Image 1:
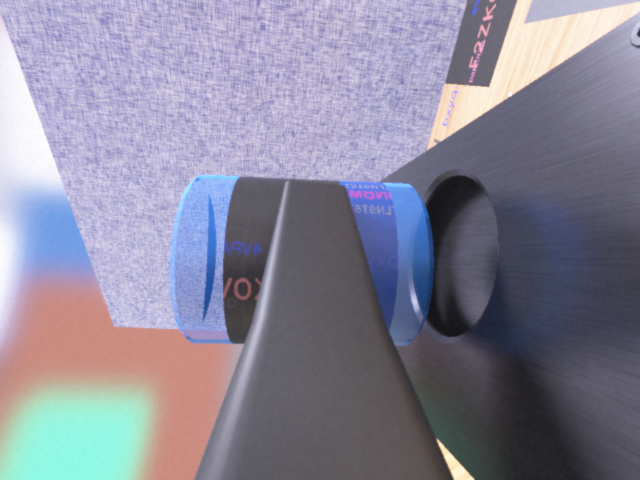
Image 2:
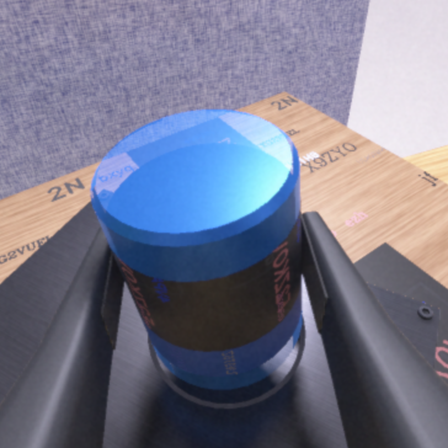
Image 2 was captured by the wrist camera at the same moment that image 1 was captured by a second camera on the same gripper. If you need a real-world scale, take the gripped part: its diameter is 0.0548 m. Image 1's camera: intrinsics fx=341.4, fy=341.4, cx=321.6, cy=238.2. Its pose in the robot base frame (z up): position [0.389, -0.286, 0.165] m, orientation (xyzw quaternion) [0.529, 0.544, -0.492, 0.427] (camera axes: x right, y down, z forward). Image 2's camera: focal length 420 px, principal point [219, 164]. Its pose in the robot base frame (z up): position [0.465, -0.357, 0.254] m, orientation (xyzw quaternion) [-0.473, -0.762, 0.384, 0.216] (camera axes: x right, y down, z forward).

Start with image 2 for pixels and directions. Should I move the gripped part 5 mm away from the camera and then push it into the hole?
Not yet. Tilt the gripped part's rear end 5° right, pivoting on its leading end. Then make that move, and push it straight in.
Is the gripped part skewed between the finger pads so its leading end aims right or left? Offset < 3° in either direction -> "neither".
right
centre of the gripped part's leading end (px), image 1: [404, 263]
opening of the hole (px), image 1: [441, 254]
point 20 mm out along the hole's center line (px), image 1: [389, 250]
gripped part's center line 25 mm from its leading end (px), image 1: [333, 261]
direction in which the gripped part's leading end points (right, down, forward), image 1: [1.00, 0.03, 0.07]
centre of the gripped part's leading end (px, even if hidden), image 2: [225, 313]
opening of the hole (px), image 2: [226, 324]
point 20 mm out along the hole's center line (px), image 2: [224, 294]
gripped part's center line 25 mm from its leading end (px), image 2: [216, 270]
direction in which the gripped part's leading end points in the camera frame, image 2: [0.13, 0.78, 0.61]
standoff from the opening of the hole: 15 mm
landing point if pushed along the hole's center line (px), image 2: [226, 335]
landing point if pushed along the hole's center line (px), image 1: [444, 266]
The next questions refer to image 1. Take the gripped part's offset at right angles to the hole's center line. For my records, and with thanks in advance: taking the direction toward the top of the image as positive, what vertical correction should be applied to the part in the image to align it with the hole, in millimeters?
+4 mm
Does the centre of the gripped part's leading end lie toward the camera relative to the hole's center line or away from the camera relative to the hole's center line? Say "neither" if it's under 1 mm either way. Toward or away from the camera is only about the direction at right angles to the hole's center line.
toward
